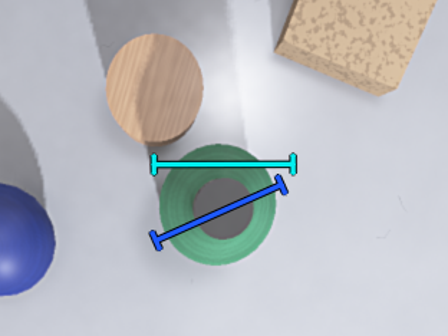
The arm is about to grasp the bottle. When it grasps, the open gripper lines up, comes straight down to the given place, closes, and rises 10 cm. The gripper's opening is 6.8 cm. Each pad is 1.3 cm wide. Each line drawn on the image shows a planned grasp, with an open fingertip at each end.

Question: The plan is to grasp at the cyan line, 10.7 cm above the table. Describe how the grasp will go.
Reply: It slips out as the fingers close.
